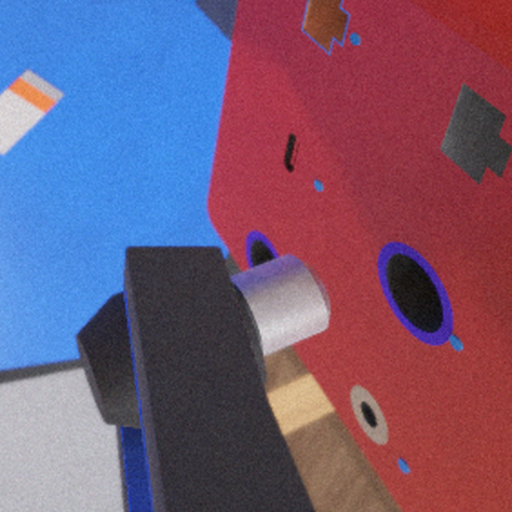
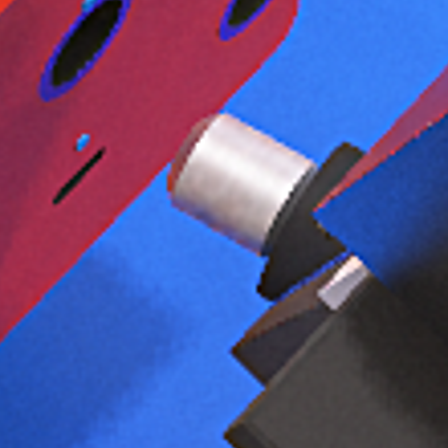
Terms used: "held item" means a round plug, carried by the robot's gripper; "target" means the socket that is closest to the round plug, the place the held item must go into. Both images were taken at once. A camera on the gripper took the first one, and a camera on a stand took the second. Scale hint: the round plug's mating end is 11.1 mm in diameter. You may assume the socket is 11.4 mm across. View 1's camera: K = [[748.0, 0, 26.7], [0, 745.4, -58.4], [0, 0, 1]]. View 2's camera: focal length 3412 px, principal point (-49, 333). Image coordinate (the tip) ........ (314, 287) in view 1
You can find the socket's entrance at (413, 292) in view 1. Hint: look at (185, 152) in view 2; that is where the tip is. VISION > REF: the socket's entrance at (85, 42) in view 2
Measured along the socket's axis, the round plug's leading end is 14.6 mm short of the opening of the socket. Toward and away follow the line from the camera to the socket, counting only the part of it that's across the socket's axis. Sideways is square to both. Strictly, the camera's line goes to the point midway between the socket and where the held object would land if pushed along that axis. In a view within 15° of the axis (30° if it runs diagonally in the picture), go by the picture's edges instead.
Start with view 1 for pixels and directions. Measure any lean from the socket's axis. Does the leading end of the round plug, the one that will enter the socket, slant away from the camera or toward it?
toward
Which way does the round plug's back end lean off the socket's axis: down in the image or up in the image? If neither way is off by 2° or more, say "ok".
Down
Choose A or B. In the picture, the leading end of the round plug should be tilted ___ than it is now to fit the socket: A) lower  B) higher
A
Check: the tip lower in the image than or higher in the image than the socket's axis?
Higher
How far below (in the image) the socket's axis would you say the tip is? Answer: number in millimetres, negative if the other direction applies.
-4.5
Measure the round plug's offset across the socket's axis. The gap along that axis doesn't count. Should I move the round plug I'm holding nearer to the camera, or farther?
I should move it nearer.
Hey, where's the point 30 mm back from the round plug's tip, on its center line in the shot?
(133, 361)
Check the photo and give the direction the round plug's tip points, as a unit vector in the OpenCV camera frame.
[0.94, -0.26, 0.19]
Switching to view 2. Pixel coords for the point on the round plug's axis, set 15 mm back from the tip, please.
(311, 223)
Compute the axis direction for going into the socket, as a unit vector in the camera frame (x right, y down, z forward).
[-0.75, -0.60, 0.27]
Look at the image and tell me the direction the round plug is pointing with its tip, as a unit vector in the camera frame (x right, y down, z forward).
[-0.84, -0.50, 0.22]
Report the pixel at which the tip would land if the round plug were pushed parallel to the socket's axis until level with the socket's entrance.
(78, 70)
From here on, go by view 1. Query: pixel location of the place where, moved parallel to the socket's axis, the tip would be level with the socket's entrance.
(393, 263)
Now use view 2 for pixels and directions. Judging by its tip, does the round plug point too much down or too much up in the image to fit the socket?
down
